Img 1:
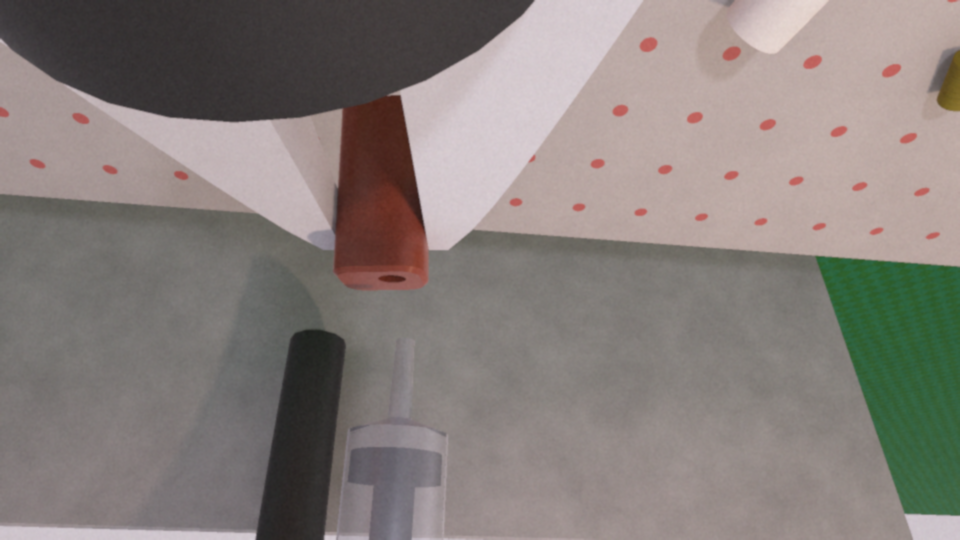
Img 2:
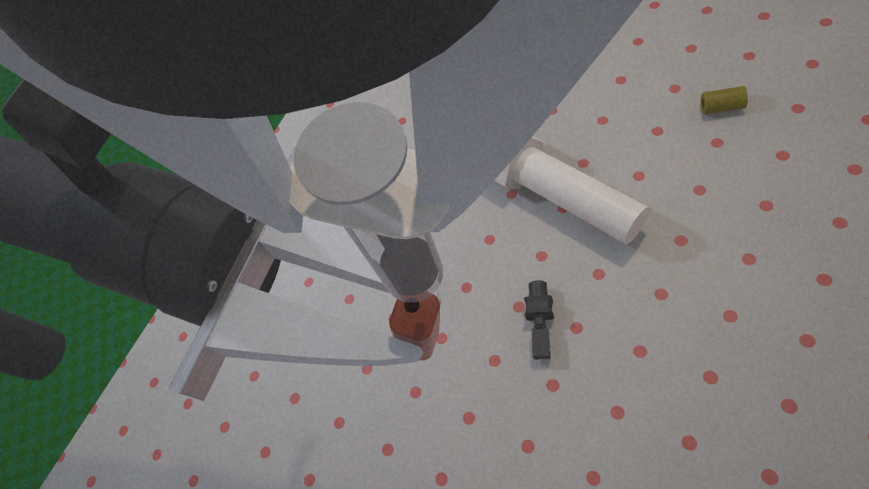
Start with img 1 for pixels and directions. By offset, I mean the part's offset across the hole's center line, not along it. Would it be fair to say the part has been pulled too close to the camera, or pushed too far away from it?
pushed
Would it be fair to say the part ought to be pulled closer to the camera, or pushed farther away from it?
pulled
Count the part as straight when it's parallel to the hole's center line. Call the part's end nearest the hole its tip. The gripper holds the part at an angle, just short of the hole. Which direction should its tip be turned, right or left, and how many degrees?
Left, 3 degrees
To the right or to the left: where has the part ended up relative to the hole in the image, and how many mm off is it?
To the right, 3.4 mm
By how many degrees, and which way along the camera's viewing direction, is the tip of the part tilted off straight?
8° away from the camera
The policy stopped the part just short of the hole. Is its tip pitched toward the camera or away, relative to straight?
Its tip is pitched away from the camera.
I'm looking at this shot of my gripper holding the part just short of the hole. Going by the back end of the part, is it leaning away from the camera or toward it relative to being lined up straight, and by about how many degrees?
Toward the camera, 8°
